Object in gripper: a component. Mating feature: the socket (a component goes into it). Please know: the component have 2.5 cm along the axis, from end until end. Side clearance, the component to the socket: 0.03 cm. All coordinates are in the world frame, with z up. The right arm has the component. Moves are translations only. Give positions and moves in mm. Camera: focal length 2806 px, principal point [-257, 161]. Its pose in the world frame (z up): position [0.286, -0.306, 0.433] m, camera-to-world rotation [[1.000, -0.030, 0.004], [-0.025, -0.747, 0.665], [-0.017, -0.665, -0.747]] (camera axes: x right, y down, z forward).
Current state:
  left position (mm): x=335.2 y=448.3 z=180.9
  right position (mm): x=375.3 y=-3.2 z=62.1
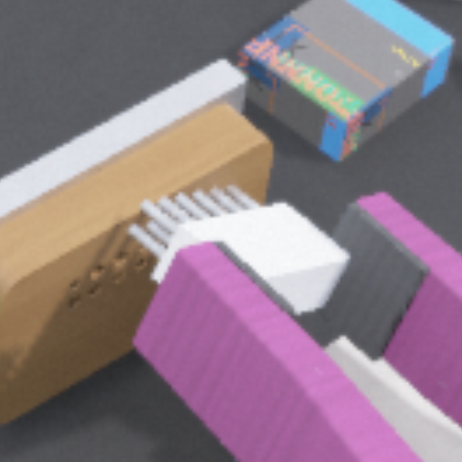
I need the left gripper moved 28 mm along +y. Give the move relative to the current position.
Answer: x=0.0 y=28.0 z=0.0
